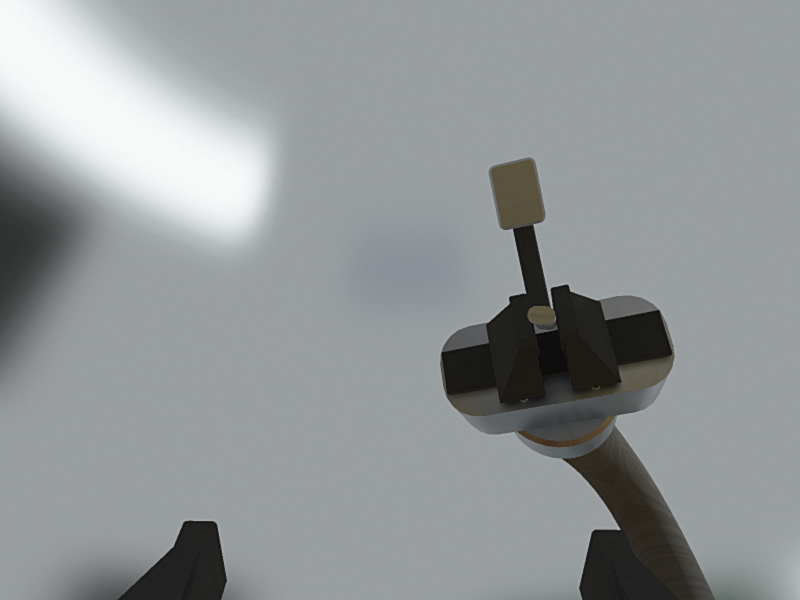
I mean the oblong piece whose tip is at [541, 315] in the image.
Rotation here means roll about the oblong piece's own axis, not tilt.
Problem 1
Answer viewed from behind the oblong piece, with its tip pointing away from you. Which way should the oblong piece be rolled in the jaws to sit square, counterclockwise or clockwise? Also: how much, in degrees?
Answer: clockwise, 15 degrees
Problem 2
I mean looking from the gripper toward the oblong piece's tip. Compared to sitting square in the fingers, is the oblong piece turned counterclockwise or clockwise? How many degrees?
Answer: counterclockwise, 15 degrees
